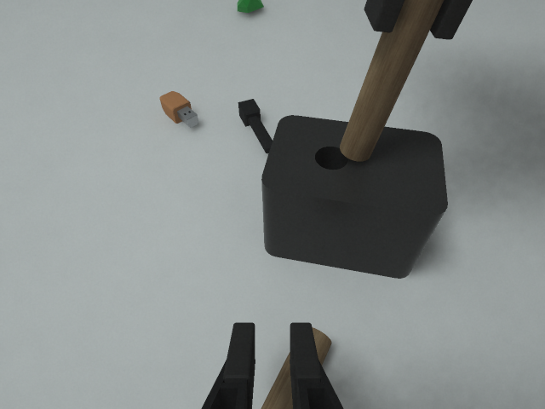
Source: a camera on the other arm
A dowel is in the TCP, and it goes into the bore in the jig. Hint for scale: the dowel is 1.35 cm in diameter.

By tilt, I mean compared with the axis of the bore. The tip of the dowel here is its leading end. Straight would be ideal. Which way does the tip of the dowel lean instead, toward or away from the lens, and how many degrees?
Toward the lens, 3°
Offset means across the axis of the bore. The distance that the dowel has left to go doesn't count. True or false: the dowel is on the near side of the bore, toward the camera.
False
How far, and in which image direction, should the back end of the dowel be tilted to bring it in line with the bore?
8° to the left
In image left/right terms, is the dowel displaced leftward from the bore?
No
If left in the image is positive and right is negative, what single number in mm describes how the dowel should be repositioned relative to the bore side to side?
+9 mm
